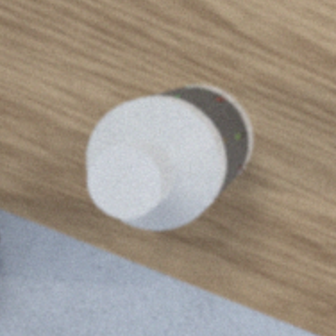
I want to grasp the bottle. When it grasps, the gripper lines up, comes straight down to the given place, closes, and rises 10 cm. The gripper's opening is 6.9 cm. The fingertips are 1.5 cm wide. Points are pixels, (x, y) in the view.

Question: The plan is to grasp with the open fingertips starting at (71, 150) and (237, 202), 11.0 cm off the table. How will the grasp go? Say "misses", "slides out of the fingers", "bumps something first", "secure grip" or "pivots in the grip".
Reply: secure grip
